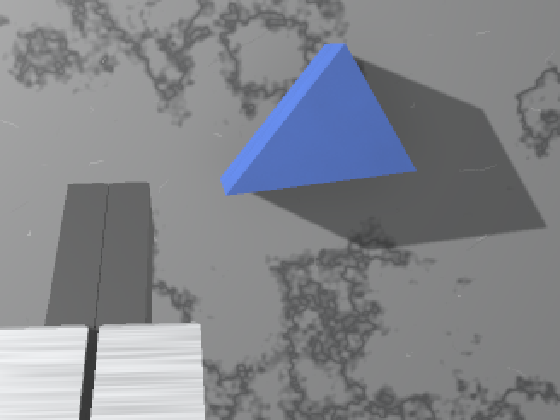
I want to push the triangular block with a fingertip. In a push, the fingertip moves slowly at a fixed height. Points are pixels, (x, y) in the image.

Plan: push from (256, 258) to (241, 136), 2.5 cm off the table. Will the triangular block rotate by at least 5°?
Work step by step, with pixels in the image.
In the image, it goes mostly up.
The center of mass is at (319, 131).
The push's line passes left of the center of mass.
Pushing up, left of the center of mass, turns it clockwise.
Answer: Yes.
